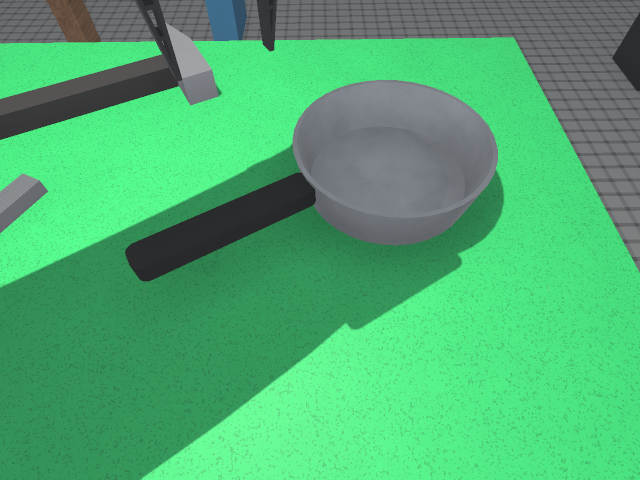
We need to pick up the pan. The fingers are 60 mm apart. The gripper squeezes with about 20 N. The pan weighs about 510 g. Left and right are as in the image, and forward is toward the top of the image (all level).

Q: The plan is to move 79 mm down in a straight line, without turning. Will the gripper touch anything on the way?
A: No.
